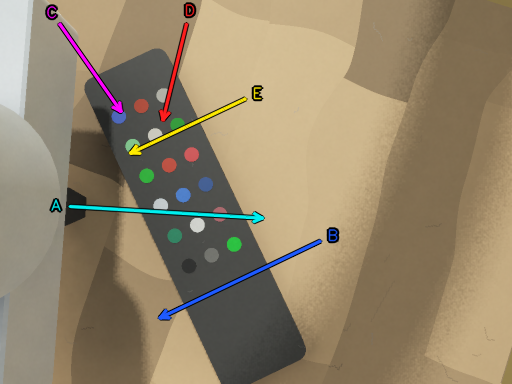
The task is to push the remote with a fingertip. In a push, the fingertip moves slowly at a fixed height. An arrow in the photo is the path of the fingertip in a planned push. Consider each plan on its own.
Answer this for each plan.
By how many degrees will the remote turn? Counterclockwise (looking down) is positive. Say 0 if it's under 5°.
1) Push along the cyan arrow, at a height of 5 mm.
-29
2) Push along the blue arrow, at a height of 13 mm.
-40
